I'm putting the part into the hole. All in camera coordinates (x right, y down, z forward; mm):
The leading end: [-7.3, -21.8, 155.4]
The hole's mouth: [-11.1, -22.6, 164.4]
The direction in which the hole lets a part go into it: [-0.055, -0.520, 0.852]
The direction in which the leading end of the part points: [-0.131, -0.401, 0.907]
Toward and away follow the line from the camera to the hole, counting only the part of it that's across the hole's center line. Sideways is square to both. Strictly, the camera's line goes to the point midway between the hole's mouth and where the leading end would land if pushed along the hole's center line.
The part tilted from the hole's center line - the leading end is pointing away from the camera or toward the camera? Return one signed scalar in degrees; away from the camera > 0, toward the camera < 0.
8

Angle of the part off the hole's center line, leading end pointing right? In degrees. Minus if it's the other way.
-4

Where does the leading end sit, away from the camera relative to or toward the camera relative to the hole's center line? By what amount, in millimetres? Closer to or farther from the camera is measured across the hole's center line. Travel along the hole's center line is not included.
Toward, 4.0 mm

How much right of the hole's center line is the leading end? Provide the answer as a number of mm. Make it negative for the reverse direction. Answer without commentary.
3.3
